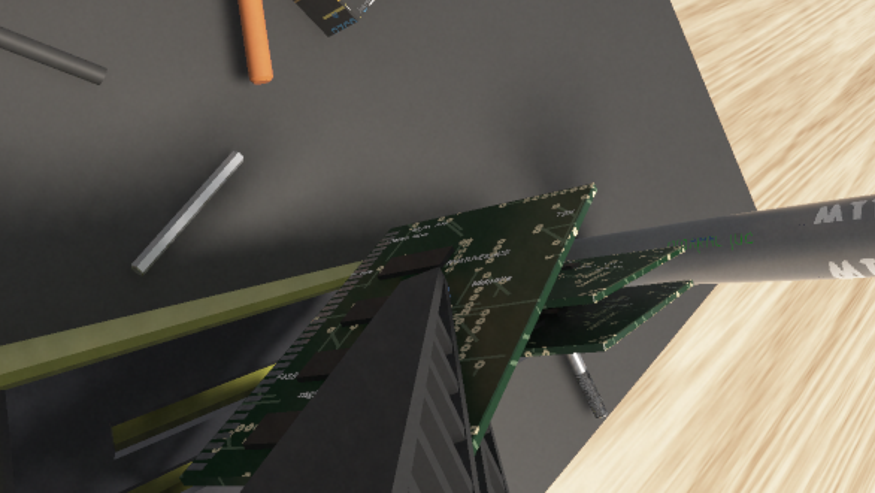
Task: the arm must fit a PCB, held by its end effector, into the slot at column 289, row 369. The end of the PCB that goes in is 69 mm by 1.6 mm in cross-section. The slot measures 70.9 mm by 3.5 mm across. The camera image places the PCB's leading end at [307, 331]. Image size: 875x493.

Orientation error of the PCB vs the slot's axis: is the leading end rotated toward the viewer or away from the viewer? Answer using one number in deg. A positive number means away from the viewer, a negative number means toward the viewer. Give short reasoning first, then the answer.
If it were straight, the PCB would be seen about 47° from end-on
It's seen about 46° from end-on
Its tail end leans 47 - 46 = 1° toward the viewer, so its leading end points away from the viewer
=> 1
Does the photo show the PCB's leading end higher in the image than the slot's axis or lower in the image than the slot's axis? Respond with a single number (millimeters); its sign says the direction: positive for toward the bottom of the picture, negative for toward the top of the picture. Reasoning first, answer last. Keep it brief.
Leading end at [307, 331], slot at [289, 369]
Gap along the axis ≈ 3.2 mm
Pushed straight in, it lands at [295, 332]
Its miss has a component of 36.9 px toward the top of the picture
Scale that way ≈ 5.74 px/mm
Offset = 36.9 / 5.74 = 6.4 mm
=> -6.4
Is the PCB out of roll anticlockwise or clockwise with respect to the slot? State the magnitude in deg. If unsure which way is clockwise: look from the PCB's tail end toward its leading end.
Anticlockwise, 25°
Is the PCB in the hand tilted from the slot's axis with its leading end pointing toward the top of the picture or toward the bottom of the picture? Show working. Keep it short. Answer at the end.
Leading end at [307, 331]
30 mm back along its center line: [441, 311]
If it were straight, that would be at [442, 317]
The difference has a component of 5.4 px toward the top of the picture
At about 6.38 px/mm, that's 5.4 / 6.38 = 0.8 mm
Its tail end leans asin(0.8 / 30) = 2° that way, so its leading end points toward the bottom of the picture
=> Down
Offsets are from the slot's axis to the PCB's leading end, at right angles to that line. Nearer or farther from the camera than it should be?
farther
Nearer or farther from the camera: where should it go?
nearer
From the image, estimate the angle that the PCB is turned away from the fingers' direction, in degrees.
64°
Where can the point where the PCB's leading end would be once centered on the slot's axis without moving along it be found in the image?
[302, 369]
